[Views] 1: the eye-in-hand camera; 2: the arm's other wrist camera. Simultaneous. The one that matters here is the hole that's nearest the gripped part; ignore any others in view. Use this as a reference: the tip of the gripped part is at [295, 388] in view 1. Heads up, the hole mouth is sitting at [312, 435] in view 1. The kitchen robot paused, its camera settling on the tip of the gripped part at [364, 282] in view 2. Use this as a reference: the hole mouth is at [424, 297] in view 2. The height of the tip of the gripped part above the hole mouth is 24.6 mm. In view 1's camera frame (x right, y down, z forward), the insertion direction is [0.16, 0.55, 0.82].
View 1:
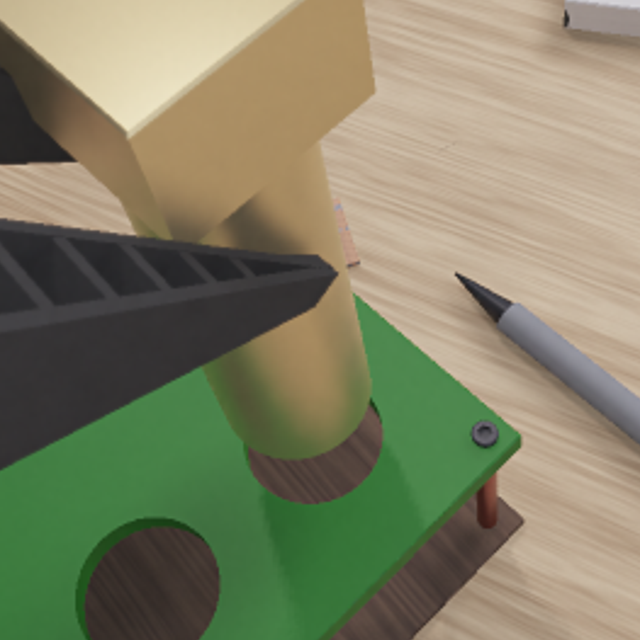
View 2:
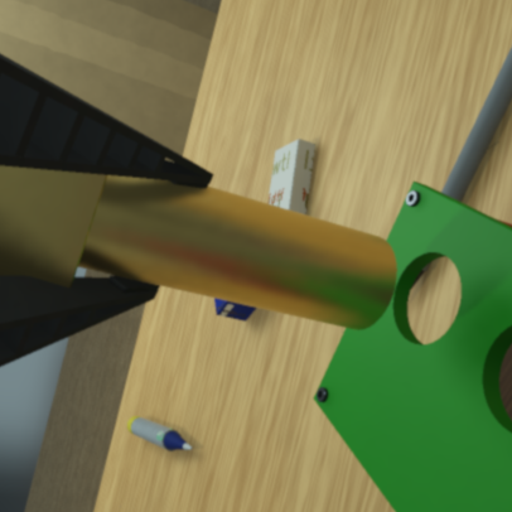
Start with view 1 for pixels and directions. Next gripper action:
It's lined up and straight, so push it straight in.
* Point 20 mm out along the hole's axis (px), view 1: [299, 398]
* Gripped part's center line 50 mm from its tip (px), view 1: [252, 261]
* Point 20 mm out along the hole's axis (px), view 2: [376, 285]
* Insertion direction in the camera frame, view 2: [0.90, 0.24, 0.36]
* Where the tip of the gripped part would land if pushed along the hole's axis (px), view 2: [424, 298]
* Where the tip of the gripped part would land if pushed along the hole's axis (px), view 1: [312, 434]
